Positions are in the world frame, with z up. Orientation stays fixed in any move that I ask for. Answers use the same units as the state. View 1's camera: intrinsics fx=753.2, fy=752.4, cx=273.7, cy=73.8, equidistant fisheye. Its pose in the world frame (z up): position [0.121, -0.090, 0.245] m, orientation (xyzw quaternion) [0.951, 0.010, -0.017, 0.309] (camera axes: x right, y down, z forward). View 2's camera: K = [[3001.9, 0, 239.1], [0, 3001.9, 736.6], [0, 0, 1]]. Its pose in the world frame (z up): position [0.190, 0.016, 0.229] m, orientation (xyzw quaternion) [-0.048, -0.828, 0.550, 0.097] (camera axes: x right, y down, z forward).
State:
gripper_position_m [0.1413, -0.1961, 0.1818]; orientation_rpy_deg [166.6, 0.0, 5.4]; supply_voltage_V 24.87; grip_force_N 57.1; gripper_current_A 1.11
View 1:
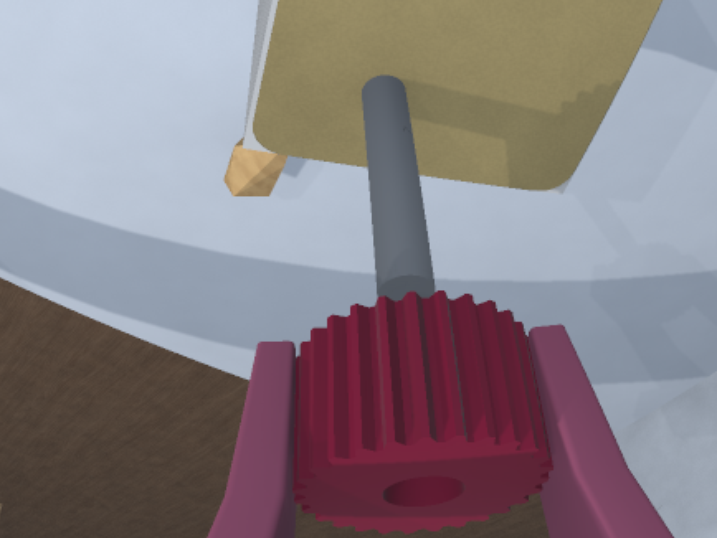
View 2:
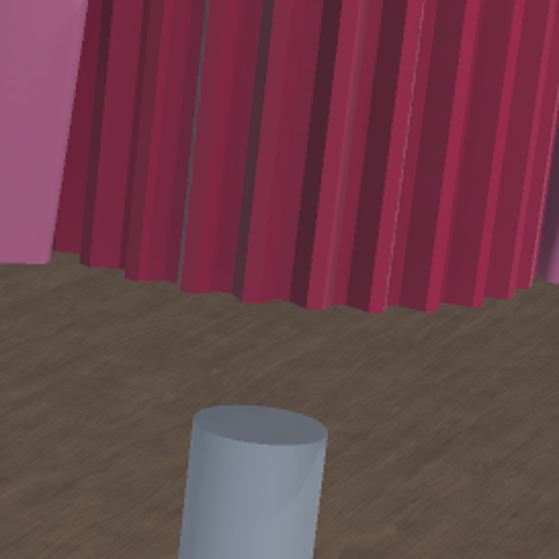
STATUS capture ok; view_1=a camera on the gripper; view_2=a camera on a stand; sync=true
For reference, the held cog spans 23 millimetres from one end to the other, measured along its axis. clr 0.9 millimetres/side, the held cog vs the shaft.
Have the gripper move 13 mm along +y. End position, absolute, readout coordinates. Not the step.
[0.1413, -0.1831, 0.1818]
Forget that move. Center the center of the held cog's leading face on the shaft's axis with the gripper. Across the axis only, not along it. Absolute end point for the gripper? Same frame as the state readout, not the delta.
[0.1413, -0.1958, 0.1818]
